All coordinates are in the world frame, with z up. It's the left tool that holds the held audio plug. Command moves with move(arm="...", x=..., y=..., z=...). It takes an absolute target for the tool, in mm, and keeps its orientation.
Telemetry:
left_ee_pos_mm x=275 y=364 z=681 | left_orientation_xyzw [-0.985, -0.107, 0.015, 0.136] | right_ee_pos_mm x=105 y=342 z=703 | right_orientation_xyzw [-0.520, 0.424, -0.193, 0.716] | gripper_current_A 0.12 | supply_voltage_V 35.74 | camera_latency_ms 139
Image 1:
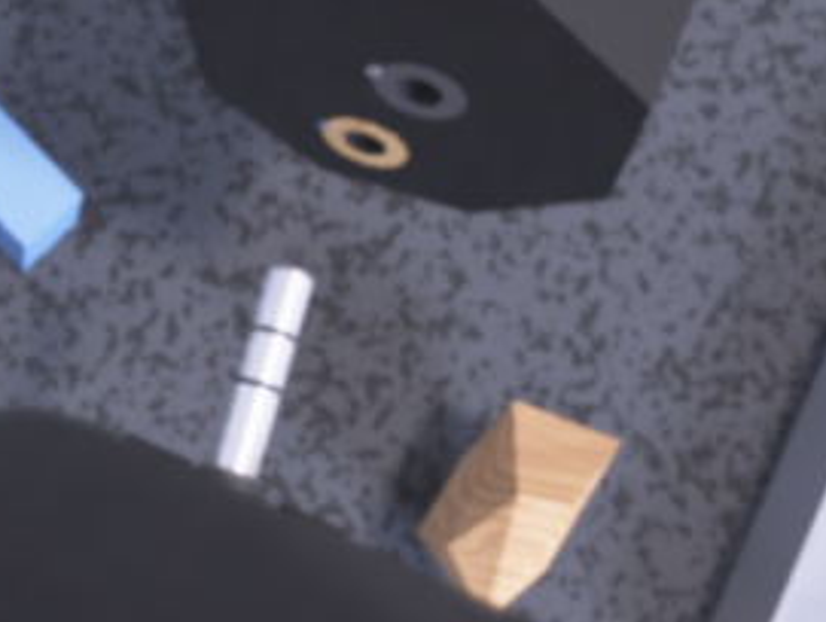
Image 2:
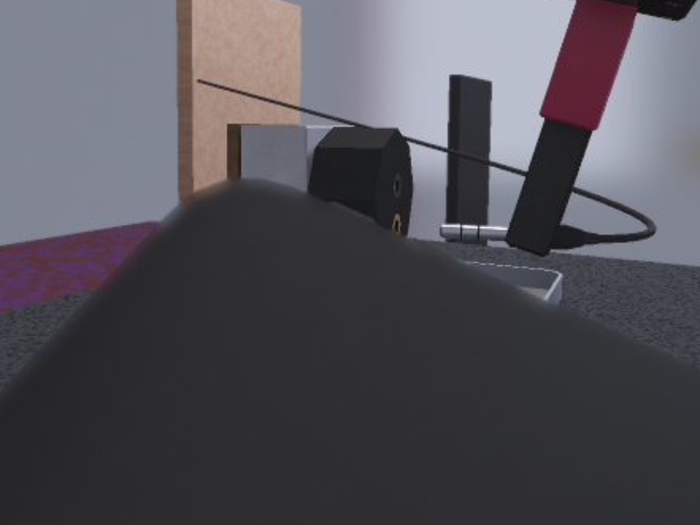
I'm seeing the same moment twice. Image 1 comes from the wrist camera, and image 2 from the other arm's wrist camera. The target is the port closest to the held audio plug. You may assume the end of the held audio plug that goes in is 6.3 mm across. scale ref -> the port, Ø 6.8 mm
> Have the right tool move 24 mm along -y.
move(arm="right", x=105, y=318, z=703)
